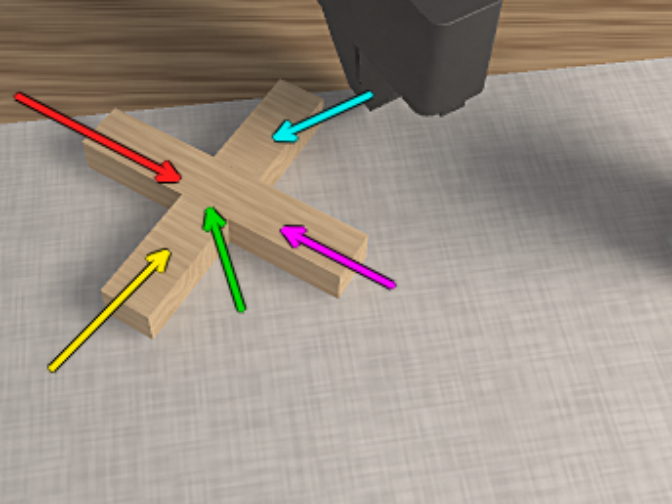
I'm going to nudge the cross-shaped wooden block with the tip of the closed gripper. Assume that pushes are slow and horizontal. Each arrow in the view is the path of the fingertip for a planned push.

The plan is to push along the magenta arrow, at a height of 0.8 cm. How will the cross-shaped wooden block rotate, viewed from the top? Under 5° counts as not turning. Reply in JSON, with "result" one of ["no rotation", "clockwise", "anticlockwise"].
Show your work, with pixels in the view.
The push goes from [391, 285] to [285, 230].
In the view, it goes mostly left.
The center of mass is at [221, 199].
The push's line passes through the center of mass.
Pushing left, through the center of mass, slides it with almost no turn.
Answer: {"result": "no rotation"}
